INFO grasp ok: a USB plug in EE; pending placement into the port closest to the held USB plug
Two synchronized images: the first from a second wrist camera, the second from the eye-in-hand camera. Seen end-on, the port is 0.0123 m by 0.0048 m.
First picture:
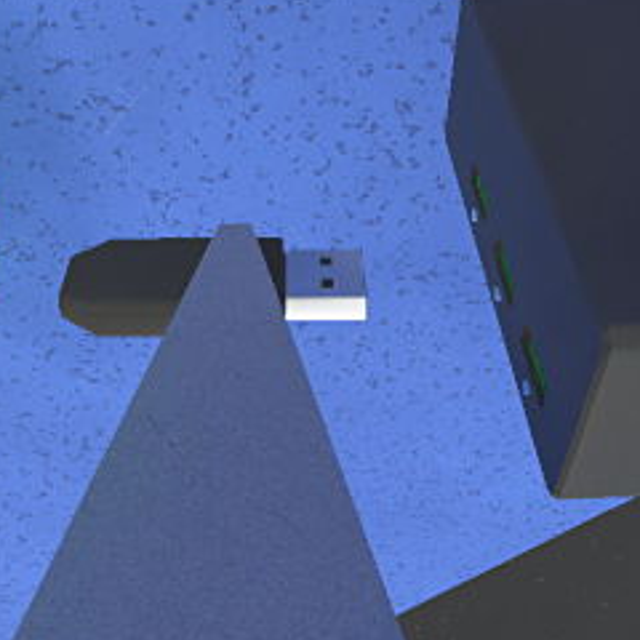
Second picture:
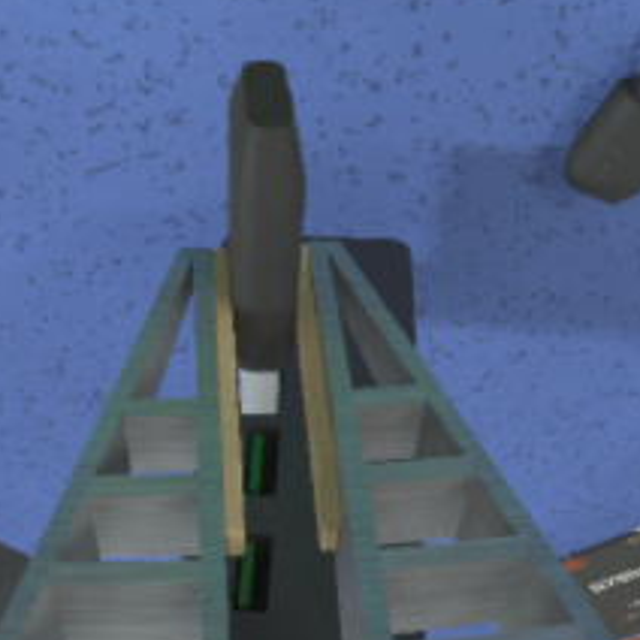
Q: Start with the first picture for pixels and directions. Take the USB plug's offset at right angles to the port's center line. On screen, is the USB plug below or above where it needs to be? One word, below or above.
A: below

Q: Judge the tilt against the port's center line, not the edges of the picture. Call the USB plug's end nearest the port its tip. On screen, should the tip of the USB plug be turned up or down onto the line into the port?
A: up

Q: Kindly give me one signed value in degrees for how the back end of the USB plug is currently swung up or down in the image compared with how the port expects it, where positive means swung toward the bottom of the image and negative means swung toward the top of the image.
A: -2°
